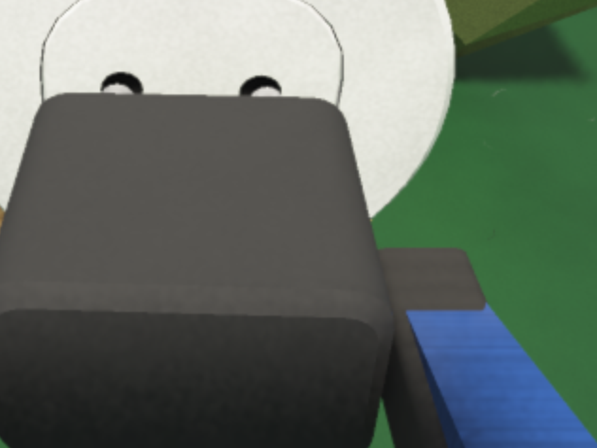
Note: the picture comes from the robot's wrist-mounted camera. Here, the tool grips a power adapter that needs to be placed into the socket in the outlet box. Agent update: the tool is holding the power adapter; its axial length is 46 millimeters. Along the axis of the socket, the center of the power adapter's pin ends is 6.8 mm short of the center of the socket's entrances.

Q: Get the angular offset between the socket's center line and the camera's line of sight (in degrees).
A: 35
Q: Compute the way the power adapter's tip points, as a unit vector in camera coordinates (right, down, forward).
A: [0.04, -0.53, 0.85]
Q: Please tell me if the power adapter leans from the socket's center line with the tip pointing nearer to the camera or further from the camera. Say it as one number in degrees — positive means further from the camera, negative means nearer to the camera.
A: +3
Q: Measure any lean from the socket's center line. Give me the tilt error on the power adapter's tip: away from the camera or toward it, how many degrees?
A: Away from the camera, 3°
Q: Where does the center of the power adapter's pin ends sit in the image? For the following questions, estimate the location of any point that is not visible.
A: (191, 98)
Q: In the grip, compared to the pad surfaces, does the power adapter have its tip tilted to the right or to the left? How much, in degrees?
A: 2° right
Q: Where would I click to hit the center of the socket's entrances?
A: (191, 91)
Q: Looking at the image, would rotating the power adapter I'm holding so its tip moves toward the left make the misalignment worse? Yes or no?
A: No
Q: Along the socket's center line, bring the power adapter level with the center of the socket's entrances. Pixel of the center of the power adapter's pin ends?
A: (190, 69)
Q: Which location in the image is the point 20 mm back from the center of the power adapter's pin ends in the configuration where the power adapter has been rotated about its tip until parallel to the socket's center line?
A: (194, 203)
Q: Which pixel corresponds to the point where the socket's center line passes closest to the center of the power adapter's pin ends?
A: (192, 120)
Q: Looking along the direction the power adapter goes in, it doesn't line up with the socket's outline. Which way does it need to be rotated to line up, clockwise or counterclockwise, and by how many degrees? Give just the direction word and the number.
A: clockwise 2
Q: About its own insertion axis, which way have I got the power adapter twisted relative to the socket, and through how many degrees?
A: Counterclockwise, through 2 degrees.
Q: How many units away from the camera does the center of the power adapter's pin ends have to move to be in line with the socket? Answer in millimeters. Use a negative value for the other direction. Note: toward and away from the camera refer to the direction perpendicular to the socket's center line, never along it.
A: +3.6
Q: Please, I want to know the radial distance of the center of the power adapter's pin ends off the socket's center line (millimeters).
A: 3.6
